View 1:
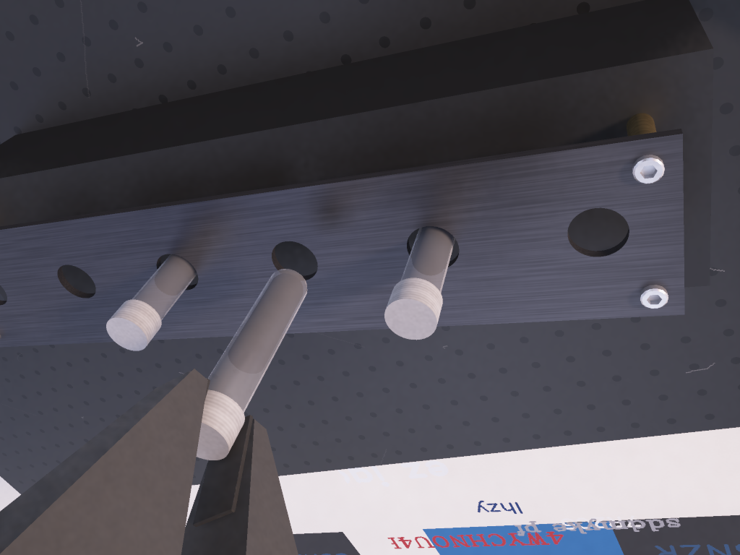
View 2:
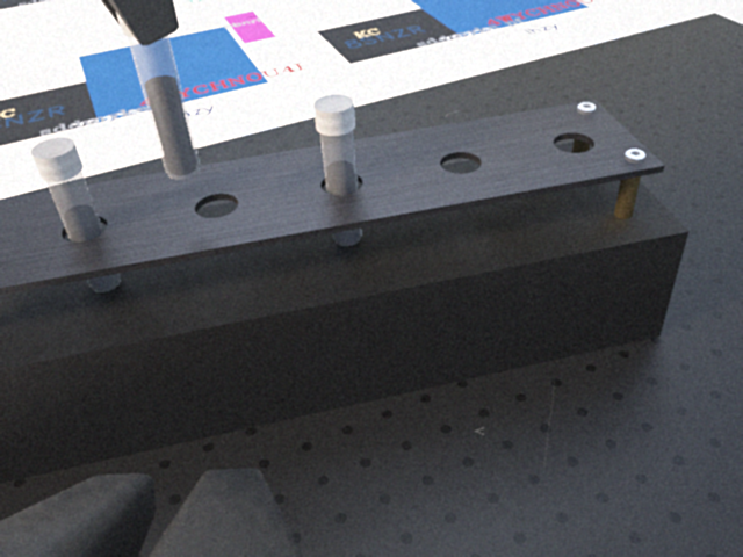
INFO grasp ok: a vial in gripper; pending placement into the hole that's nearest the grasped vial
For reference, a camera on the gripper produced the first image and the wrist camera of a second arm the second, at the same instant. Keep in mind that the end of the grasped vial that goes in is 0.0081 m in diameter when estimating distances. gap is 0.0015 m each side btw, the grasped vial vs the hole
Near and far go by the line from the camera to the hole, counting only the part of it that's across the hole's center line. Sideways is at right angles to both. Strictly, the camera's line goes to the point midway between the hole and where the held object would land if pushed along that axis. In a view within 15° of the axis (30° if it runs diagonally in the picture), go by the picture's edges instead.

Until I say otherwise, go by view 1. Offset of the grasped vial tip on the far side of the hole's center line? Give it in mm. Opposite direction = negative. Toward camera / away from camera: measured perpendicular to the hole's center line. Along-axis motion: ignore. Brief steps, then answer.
View 1: tip at (290, 283), hole at (294, 261)
View 2: tip at (184, 171), hole at (216, 205)
Let g be the gap along the axis, d the offset away from view 1's camera, and s the offset to the right in view 1
s ≈ 1.5 mm
In view 1 it looks 4.3 mm out along the axis: 0.67 g + 0.74 d - 0.01 s = 4.3
In view 2 it looks -5.5 mm across the axis (right is positive): 0.74 d - 0.68 s = -5.5
Solving: g = 13.1 mm, d = -6.1 mm
=> -6.1
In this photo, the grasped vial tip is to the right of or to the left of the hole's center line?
Right
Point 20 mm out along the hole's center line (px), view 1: (260, 318)
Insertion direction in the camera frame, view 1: [0.25, -0.59, 0.76]
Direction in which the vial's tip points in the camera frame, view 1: [0.25, -0.59, 0.76]
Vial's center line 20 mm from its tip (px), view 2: (163, 93)
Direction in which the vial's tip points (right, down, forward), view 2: [0.05, 0.76, 0.64]
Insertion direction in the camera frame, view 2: [0.05, 0.76, 0.64]
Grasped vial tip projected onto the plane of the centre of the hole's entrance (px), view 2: (195, 216)
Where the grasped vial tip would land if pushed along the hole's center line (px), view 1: (310, 247)
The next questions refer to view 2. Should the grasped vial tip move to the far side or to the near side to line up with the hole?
Far side
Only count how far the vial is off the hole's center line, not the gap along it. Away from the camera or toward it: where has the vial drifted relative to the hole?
Toward it
